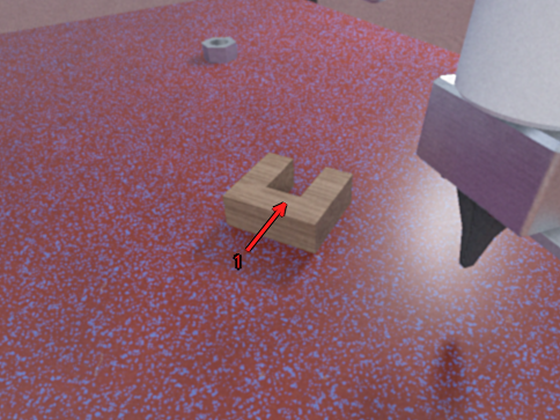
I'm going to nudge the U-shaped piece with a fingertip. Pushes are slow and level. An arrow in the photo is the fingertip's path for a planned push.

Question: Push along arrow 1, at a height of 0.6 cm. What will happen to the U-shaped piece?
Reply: It slides, and turns clockwise by about 15° (seen from above).
